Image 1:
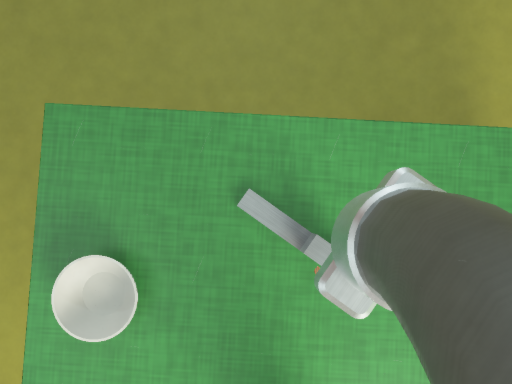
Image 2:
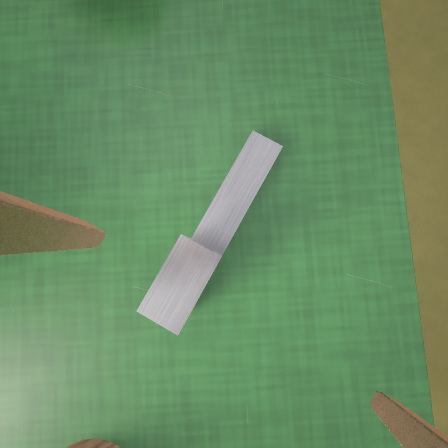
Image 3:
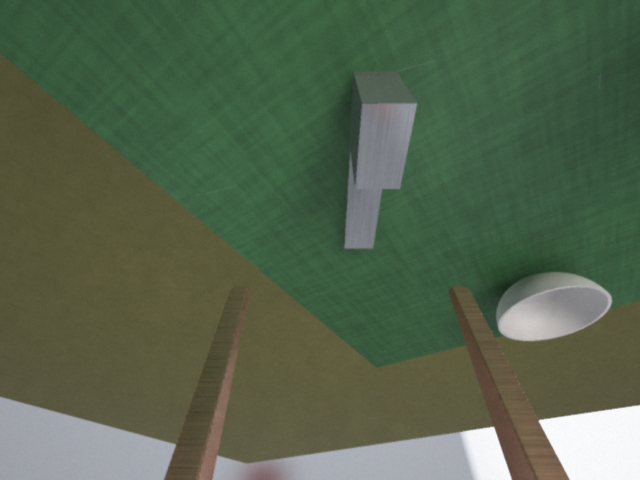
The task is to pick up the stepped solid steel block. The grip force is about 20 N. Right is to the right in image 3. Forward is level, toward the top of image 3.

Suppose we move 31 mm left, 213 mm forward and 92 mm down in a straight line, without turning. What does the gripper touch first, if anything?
Nothing
